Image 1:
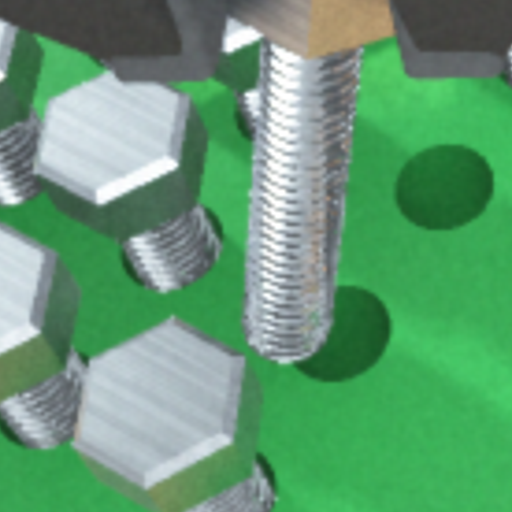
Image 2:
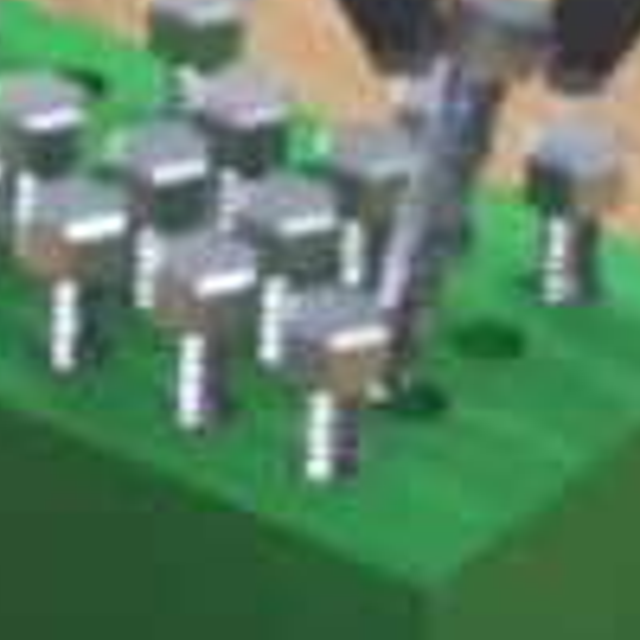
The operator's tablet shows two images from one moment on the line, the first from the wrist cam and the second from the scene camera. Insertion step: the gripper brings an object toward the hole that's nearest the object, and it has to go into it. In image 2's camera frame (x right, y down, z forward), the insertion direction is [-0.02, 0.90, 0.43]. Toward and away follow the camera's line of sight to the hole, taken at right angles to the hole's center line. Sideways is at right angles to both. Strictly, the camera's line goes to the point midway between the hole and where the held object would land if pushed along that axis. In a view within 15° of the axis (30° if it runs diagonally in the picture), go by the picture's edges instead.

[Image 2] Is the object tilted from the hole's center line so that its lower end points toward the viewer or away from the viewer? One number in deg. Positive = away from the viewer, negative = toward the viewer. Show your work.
If it were straight, the object would be seen about 58° from end-on
It's seen about 67° from end-on
Its tail end leans 67 - 58 = 9° away from the viewer, so its lower end points toward the viewer
=> -9
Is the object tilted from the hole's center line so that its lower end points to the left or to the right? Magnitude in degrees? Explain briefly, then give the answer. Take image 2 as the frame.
Lower end at (375, 382)
30 mm back along its center line: (473, 94)
If it were straight, that would be at (393, 100)
The difference has a component of 79.0 px to the right
At about 11.07 px/mm, that's 79.0 / 11.07 = 7.1 mm
Its tail end leans asin(7.1 / 30) = 14° that way, so its lower end points to the left
=> left, 14°
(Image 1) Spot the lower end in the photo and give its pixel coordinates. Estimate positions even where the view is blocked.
(286, 328)
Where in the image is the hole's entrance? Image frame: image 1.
(338, 333)
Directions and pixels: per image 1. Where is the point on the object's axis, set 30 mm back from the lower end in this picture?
(313, 33)
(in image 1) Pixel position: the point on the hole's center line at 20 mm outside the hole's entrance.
(278, 188)
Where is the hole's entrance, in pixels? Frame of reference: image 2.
(410, 400)
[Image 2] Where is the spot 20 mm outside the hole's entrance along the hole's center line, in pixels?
(422, 213)
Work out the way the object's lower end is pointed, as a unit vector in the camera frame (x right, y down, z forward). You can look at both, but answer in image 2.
[-0.27, 0.91, 0.30]
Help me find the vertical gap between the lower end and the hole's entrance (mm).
1.8 mm
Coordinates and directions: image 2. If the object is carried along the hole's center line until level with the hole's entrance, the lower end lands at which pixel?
(374, 399)
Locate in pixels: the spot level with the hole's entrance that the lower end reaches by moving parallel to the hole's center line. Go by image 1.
(291, 339)
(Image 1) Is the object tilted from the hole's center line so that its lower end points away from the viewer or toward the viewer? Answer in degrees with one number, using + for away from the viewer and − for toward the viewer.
-2
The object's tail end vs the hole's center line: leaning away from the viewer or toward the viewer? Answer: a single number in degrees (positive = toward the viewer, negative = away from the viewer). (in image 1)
-2
